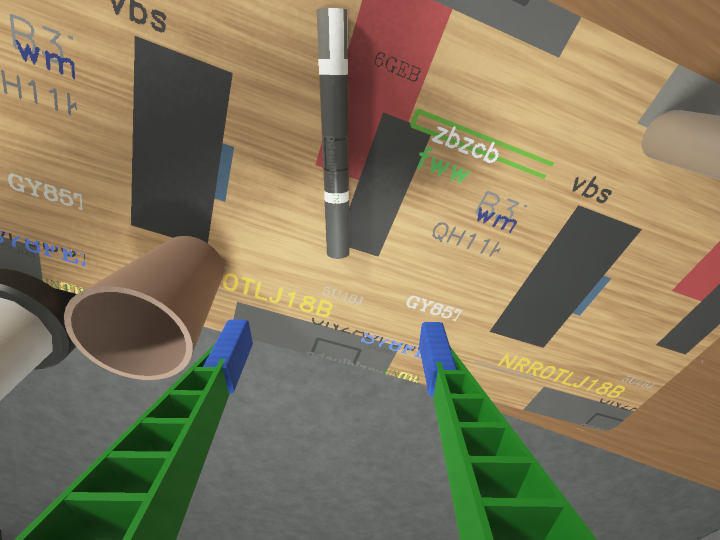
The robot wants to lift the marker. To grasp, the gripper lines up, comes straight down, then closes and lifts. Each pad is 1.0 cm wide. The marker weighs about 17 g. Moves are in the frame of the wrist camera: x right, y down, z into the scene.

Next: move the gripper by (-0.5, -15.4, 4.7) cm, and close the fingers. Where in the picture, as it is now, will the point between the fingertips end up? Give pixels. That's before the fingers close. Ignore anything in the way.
(332, 24)

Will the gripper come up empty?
No.

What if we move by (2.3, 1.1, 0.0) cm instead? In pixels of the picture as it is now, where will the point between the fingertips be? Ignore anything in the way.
(395, 361)

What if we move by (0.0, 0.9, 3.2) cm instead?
(340, 339)

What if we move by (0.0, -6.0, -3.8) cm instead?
(326, 145)

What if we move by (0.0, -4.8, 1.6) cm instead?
(338, 217)

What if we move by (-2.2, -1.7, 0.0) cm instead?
(279, 291)

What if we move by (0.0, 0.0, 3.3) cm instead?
(340, 321)

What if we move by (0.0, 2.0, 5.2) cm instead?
(342, 353)

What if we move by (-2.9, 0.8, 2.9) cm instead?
(279, 339)
